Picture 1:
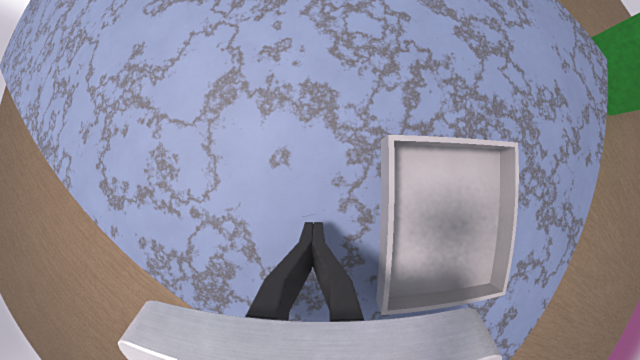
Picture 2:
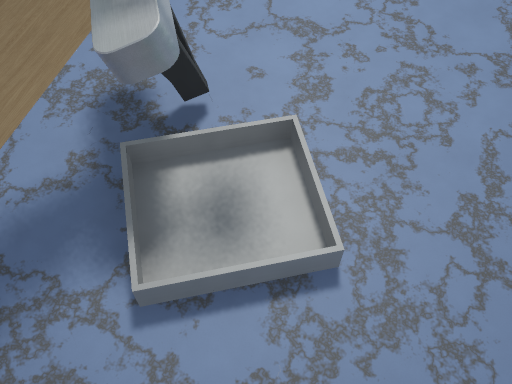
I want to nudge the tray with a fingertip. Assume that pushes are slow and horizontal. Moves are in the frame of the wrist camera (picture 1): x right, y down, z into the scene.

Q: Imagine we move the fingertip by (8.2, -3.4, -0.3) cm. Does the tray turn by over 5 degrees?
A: Yes
